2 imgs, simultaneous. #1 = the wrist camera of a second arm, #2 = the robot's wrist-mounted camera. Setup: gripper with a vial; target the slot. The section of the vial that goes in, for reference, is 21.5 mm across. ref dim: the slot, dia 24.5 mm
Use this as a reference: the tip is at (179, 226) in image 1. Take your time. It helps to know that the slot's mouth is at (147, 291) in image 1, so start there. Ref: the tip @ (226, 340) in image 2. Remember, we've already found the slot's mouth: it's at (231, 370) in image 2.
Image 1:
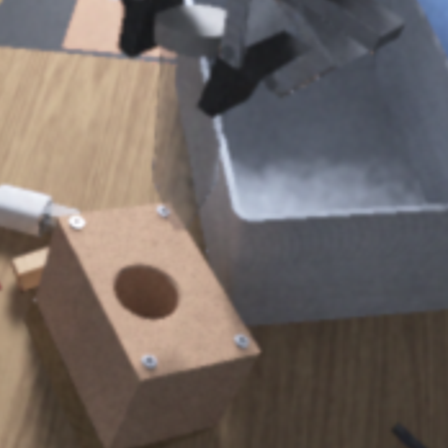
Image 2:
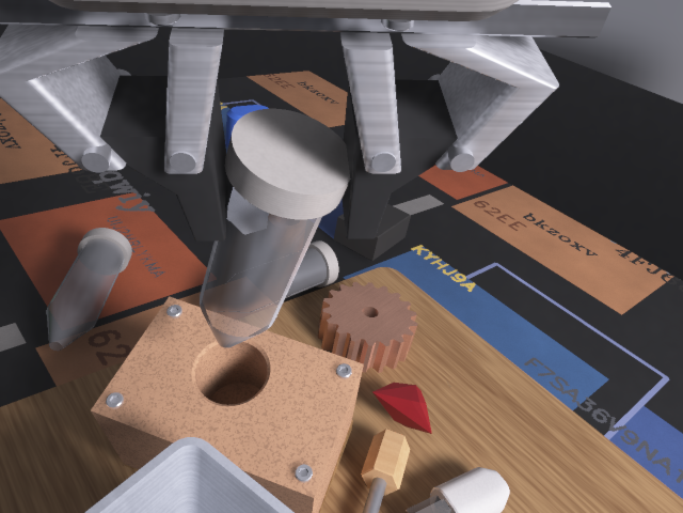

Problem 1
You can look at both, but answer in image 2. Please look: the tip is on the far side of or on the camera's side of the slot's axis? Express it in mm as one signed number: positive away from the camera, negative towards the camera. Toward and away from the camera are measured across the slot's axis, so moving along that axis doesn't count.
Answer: -5.9
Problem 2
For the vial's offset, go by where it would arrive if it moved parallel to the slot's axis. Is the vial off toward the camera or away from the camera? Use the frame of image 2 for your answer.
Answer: toward the camera
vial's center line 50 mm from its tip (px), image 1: (192, 92)
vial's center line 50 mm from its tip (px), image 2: (266, 228)
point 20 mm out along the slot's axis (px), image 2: (226, 339)
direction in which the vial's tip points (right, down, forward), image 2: [-0.34, 0.62, 0.71]
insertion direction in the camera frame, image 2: [-0.08, 0.63, 0.77]
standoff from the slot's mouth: 29.1 mm
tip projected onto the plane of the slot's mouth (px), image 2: (233, 385)
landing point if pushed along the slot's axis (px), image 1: (156, 282)
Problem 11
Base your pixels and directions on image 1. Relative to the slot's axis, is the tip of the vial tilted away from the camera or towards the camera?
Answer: towards
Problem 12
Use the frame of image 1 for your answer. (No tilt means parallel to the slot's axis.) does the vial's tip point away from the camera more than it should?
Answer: no
